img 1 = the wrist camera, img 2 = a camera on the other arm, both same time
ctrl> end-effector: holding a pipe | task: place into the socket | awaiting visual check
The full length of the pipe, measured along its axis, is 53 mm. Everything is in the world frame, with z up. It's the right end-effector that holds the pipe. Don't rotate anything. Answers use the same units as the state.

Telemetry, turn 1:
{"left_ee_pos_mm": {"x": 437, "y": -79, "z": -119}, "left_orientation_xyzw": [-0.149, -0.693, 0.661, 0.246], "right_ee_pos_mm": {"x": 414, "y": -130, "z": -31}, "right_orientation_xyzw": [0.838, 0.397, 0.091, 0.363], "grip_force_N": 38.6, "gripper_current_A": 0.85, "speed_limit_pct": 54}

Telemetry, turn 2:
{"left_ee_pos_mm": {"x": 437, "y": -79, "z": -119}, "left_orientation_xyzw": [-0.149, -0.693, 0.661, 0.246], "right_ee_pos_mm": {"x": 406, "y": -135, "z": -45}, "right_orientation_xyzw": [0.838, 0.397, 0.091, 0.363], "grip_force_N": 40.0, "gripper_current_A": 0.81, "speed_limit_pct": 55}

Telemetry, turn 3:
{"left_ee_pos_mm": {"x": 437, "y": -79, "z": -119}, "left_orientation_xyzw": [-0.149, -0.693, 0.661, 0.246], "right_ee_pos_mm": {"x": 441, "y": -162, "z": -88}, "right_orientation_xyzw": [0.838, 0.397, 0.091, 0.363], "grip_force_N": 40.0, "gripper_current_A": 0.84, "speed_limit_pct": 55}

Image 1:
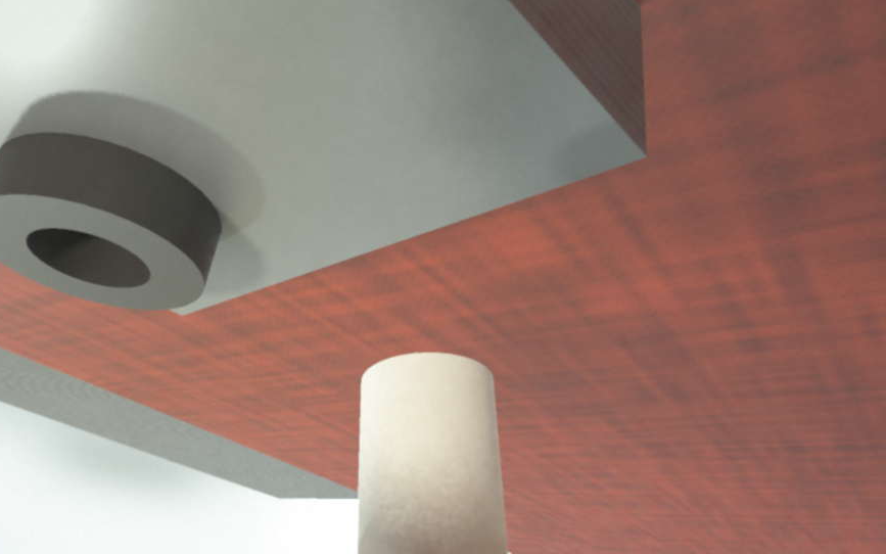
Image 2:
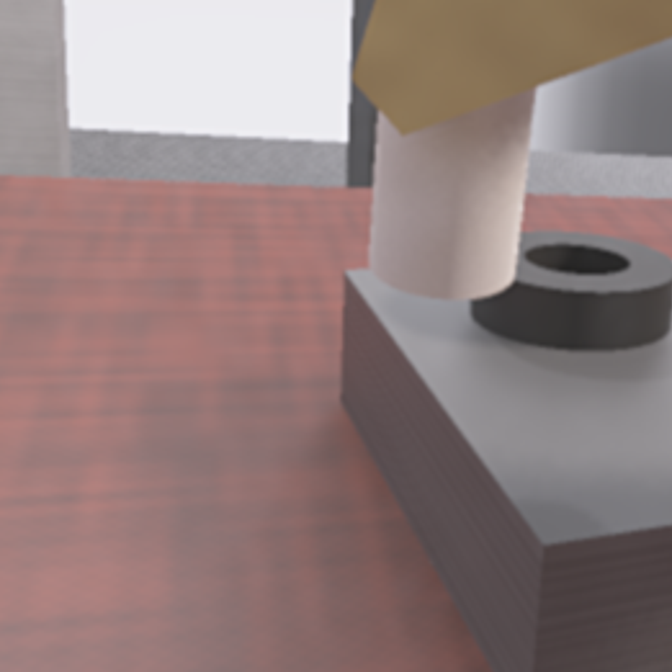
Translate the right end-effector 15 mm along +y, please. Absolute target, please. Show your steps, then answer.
Now at {"x": 441, "y": -162, "z": -88}
Move by {"x": 0, "y": 15, "z": 0}
x: 441 + 0 = 441
y: -162 + 15 = -147
z: -88 + 0 = -88
Answer: {"x": 441, "y": -147, "z": -88}
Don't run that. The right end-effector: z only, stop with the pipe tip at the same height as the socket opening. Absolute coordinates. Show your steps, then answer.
Now at {"x": 441, "y": -162, "z": -88}
Move by {"x": 0, "y": 0, "z": -11}
x: 441 + 0 = 441
y: -162 + 0 = -162
z: -88 - 11 = -99
Answer: {"x": 441, "y": -162, "z": -99}
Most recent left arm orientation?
[-0.149, -0.693, 0.661, 0.246]
